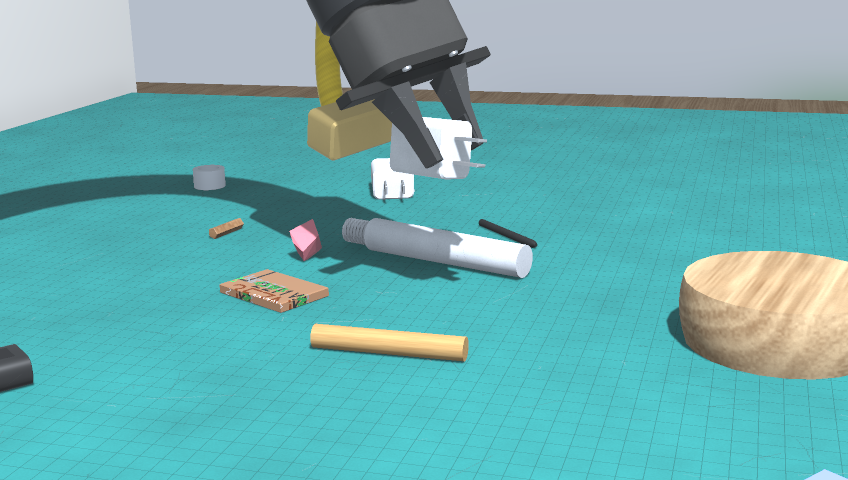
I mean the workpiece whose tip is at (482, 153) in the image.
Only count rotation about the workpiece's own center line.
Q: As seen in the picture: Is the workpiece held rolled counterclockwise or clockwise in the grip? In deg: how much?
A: Clockwise, 16.2°
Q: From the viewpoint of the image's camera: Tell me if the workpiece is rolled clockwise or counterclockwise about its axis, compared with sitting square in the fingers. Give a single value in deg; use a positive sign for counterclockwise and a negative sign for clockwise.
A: -16.2
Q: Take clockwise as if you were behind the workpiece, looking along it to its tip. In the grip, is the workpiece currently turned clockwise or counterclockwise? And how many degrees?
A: Counterclockwise, 16.2°
